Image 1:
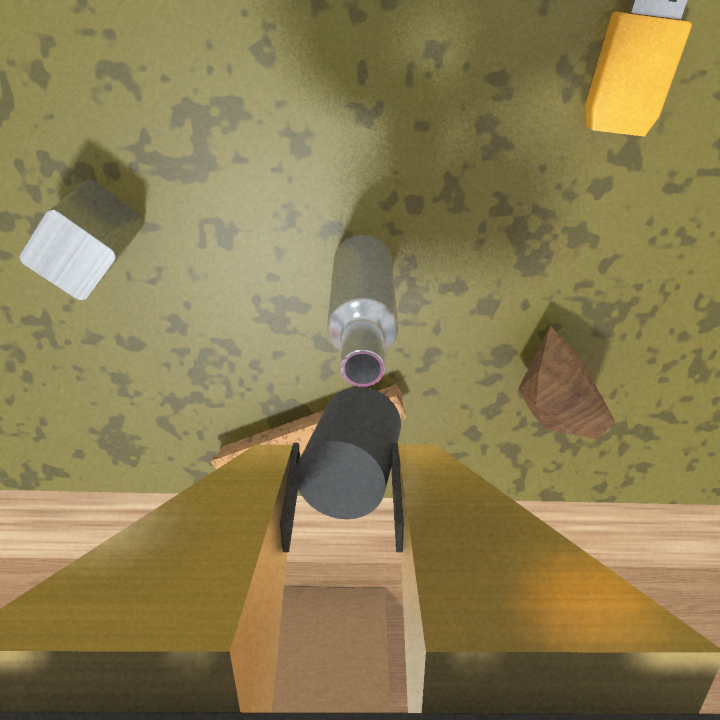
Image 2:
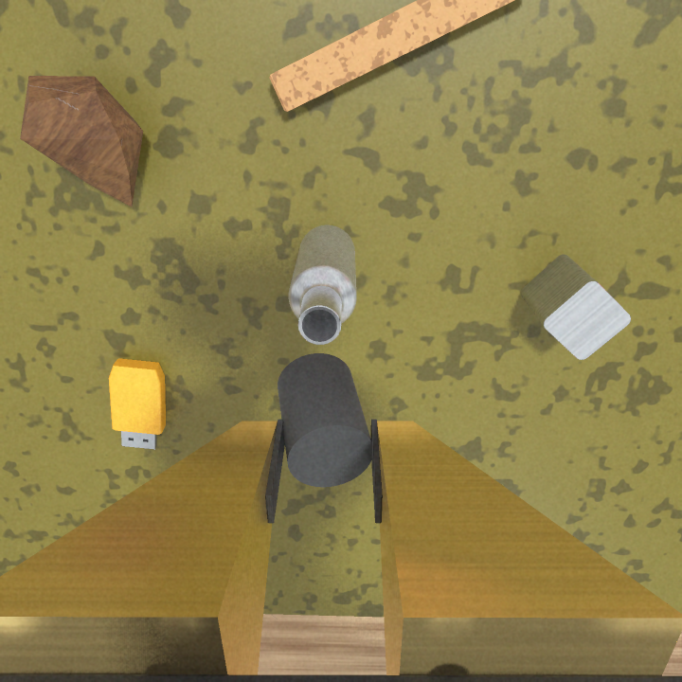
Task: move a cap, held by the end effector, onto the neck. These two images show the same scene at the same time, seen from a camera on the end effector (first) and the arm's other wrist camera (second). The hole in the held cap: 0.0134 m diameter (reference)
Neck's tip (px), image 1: [362, 369]
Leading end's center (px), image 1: [362, 421]
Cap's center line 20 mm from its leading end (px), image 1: [343, 470]
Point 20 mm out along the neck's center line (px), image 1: [362, 417]
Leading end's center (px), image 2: [314, 382]
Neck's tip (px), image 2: [319, 325]
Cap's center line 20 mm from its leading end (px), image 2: [328, 444]
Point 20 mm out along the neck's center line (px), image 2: [315, 360]
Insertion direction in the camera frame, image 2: [0.01, -0.43, 0.90]
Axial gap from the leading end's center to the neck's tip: 25 mm
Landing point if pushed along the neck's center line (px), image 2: [319, 336]
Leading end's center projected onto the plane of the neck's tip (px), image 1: [362, 359]

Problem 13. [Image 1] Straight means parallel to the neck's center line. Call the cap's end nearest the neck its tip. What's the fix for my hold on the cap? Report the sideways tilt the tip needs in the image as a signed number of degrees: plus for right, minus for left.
-10°

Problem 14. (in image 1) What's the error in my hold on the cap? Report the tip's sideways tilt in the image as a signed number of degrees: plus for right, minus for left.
10°

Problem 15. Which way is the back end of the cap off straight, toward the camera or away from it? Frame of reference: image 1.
Toward the camera, by 10°.

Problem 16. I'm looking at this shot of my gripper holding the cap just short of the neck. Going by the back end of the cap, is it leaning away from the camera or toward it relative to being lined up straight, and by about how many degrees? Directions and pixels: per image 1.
Toward the camera, 10°

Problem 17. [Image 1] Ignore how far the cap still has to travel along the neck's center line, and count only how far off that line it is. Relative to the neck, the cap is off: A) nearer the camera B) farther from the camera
A

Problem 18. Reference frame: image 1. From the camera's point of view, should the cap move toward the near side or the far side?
Toward the far side.
